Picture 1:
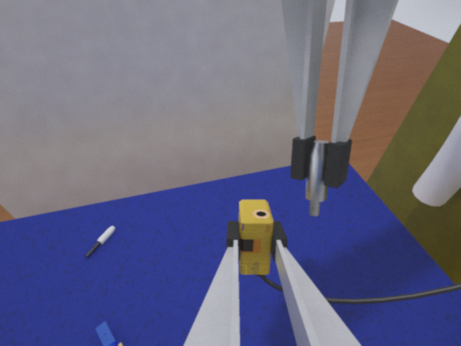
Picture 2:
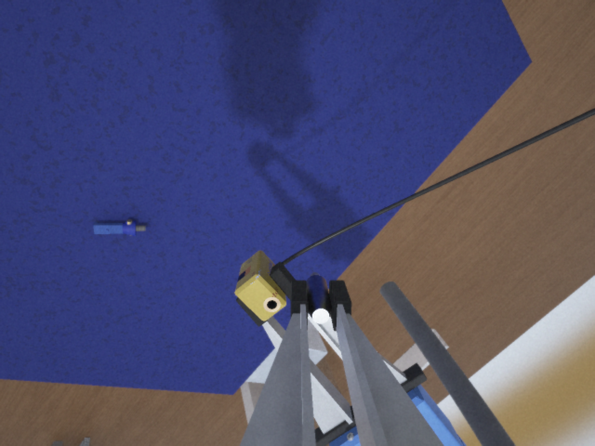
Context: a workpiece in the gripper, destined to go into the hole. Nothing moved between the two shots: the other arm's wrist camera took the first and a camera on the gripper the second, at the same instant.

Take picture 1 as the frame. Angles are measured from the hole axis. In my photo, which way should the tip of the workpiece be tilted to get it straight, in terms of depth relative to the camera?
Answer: Away from the camera

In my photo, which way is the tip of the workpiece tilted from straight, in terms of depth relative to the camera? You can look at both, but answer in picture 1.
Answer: Toward the camera

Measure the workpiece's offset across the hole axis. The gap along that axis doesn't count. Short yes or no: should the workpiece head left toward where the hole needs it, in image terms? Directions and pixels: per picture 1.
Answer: Yes

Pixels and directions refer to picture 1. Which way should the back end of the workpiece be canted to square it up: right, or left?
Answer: It should be canted right.

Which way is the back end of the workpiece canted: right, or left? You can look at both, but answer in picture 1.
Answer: It's canted left.

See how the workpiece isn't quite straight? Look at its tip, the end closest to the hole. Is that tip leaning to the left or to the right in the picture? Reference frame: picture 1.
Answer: Right
